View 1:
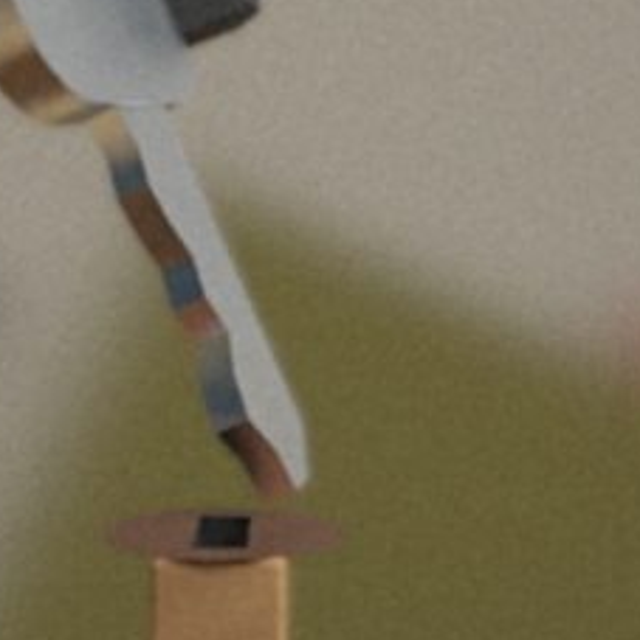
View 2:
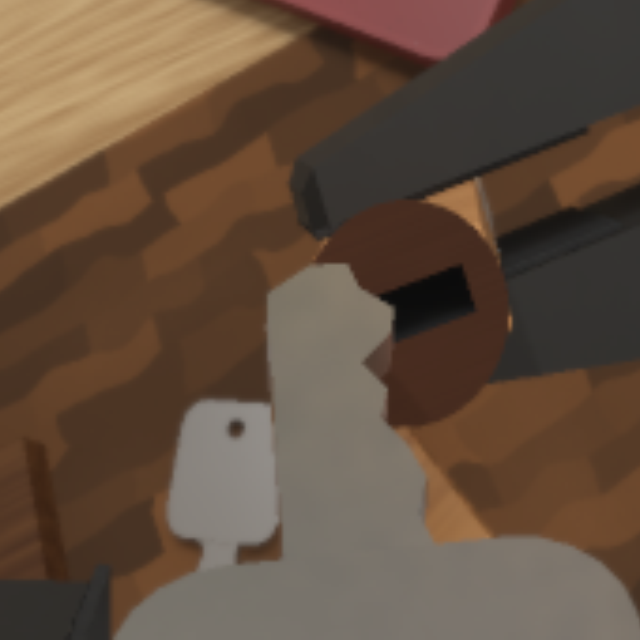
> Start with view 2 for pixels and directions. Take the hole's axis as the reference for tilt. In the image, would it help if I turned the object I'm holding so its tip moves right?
Yes

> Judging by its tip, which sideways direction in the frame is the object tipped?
Left

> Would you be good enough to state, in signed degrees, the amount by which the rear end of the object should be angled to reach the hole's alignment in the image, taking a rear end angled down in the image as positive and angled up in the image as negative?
-22°

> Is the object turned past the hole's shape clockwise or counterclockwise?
clockwise

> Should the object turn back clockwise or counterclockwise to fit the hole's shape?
counterclockwise

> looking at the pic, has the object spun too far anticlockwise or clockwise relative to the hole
clockwise

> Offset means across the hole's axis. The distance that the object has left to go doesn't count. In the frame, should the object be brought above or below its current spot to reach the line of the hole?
Below

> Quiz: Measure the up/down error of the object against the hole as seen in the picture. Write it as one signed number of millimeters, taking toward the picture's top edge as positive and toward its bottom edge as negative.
+2.3 mm

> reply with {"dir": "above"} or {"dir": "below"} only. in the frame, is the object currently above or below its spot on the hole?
{"dir": "above"}

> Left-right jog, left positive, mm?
-5.6 mm

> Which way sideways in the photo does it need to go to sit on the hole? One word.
right
